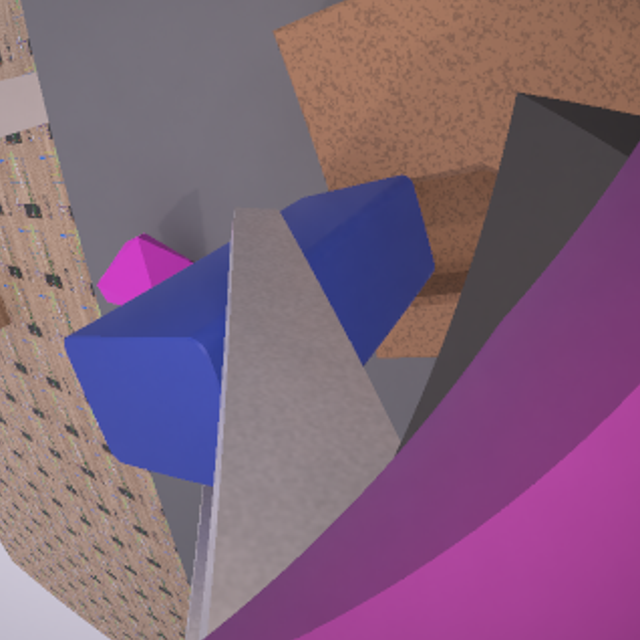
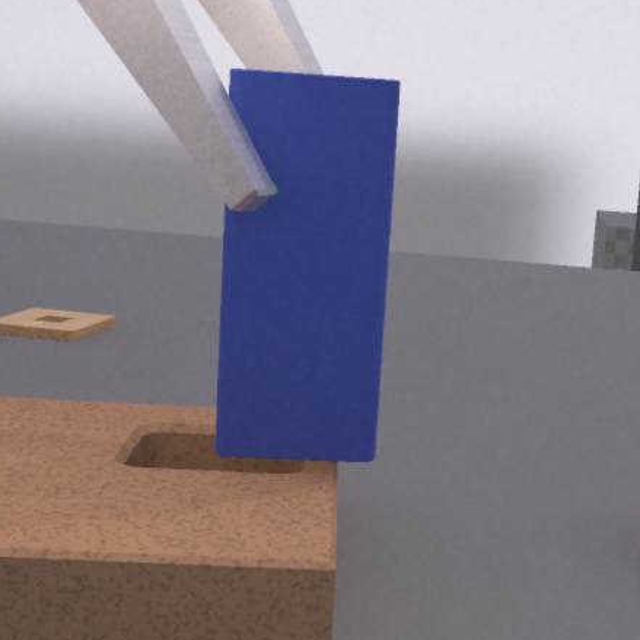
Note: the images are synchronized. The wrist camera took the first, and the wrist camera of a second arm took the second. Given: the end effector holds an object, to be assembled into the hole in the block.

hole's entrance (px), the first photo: [438, 242]
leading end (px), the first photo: [364, 235]
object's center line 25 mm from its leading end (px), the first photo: [323, 271]
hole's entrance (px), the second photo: [219, 446]
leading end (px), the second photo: [296, 439]
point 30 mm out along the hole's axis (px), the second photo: [224, 325]
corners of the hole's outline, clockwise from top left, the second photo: [146, 423], [306, 431], [301, 472], [118, 463]
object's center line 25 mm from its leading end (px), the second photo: [302, 337]
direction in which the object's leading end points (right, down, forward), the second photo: [-0.07, 0.98, 0.17]
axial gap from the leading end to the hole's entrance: 4.6 mm
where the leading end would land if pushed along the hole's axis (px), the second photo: [295, 458]
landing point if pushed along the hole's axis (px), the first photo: [370, 228]
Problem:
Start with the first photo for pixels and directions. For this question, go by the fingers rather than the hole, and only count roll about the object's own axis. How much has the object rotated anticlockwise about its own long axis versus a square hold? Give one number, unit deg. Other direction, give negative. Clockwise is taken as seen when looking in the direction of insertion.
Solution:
30
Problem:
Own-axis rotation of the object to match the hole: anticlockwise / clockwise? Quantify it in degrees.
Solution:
1 deg clockwise
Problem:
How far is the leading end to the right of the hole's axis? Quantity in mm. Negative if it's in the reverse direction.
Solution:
-19.8
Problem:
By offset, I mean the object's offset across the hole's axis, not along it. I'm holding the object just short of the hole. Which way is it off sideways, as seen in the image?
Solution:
Left.
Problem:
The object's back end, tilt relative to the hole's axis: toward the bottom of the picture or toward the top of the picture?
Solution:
up
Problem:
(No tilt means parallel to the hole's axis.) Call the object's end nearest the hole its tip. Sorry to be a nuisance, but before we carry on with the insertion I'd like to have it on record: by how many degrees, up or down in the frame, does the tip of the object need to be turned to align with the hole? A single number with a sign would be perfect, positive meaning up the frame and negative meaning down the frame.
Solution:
+2°
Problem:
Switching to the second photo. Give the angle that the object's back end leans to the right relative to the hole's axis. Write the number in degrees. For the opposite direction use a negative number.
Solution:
0
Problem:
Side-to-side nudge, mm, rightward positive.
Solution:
-18.4 mm
